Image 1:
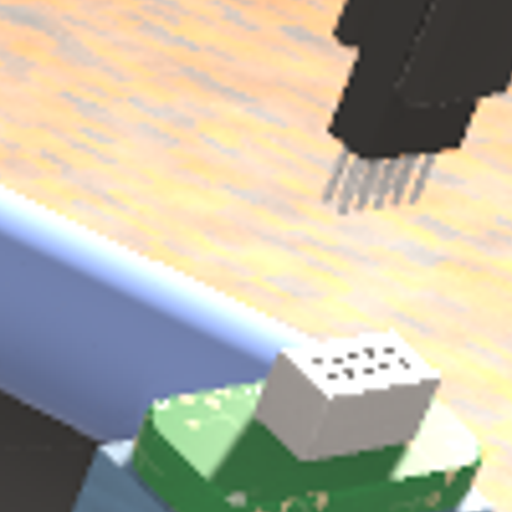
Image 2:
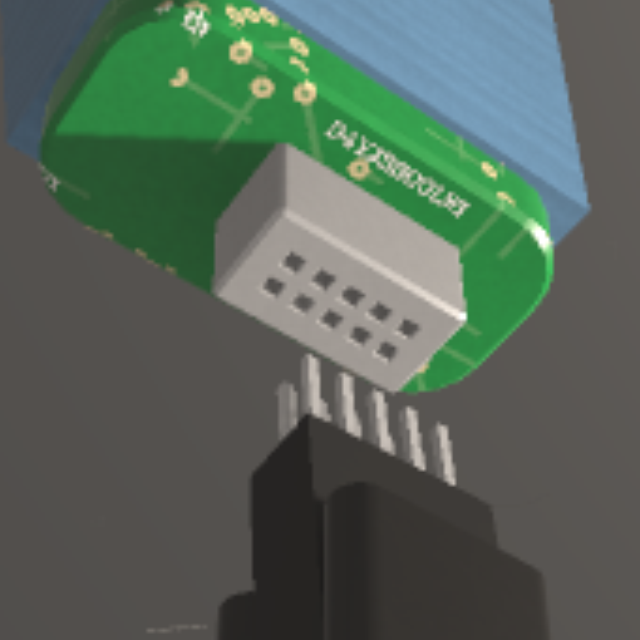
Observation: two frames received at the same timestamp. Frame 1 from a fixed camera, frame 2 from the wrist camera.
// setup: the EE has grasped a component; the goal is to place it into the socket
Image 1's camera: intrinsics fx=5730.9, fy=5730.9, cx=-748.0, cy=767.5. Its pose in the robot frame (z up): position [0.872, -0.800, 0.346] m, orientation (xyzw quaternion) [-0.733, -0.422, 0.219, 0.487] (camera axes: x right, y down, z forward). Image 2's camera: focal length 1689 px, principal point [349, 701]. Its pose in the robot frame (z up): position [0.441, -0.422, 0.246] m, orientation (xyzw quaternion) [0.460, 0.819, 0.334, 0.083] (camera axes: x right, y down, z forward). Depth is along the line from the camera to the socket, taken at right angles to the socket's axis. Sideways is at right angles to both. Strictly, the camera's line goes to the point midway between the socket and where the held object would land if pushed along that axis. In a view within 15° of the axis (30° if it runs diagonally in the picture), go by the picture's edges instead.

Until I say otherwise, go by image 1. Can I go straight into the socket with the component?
No. Swing the component's back end 2° toward the viewer, pivoting on its tip. Shift the component 5.7 mm to the right and 1.3 mm toward the viewer. Then push it straight in.
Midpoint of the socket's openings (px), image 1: [361, 363]
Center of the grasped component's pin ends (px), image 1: [368, 202]
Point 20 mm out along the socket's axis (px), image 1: [427, 206]
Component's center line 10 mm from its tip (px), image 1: [401, 120]
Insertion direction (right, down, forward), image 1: [-0.23, 0.77, 0.60]
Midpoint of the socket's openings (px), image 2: [340, 308]
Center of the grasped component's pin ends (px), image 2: [363, 408]
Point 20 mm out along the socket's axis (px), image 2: [347, 504]
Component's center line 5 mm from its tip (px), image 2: [369, 462]
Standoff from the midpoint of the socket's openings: 17.3 mm
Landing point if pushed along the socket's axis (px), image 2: [356, 241]
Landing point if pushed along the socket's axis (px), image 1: [312, 337]

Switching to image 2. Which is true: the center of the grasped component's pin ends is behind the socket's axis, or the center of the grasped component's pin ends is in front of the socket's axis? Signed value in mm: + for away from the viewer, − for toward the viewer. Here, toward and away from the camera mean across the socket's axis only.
-5.7

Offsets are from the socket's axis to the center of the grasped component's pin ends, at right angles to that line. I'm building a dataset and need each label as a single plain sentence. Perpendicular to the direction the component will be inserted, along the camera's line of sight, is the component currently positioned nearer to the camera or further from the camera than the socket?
It is positioned nearer to the camera.
